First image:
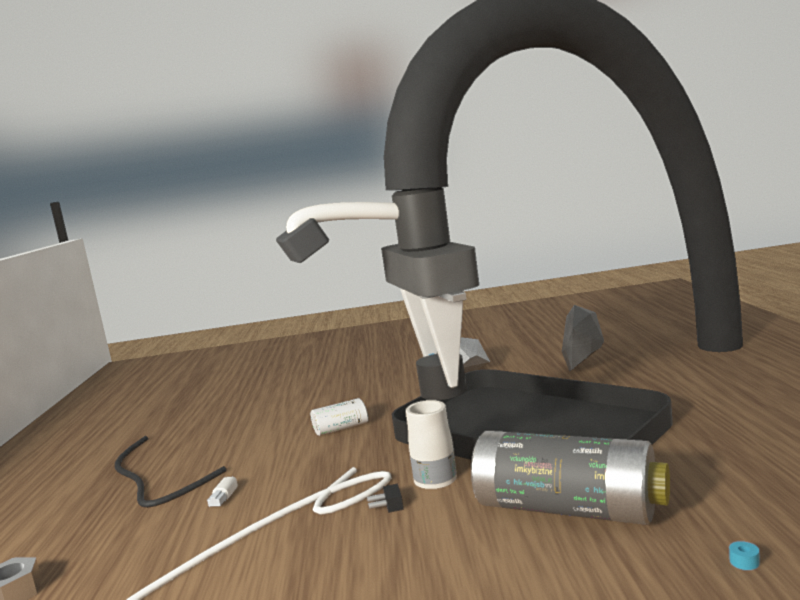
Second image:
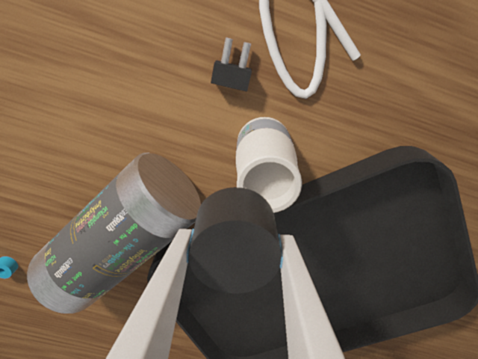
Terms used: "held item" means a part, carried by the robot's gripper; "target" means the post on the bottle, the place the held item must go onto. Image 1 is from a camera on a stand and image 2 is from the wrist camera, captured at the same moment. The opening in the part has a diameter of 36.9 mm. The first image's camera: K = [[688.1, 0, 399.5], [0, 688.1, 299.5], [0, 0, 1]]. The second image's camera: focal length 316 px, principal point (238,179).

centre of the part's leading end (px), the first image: (443,392)
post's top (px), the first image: (425,407)
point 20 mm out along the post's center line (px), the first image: (422,386)
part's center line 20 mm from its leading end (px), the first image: (440,370)
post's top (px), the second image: (269,186)
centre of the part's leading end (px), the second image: (235,221)
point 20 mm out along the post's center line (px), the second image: (271,204)
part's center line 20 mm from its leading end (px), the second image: (235,244)
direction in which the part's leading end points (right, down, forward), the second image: [0.00, -0.44, 0.90]
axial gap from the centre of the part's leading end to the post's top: 17.0 mm
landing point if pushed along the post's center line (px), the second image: (236,204)
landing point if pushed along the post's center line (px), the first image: (446,409)

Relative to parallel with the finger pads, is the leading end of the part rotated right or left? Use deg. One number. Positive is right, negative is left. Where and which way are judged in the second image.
-2

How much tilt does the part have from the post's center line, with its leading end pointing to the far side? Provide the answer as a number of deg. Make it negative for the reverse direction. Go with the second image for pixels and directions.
0

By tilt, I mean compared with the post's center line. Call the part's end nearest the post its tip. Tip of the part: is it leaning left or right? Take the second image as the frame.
Left.

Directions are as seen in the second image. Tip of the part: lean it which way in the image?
Right

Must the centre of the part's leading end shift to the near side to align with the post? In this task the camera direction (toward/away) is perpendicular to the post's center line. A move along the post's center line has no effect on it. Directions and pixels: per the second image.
yes

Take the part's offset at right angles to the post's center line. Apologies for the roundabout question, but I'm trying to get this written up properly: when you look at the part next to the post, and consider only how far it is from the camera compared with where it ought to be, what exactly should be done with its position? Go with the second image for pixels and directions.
Move it closer to the camera

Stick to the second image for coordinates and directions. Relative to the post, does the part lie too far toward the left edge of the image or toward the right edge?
It lies too far toward the left edge.
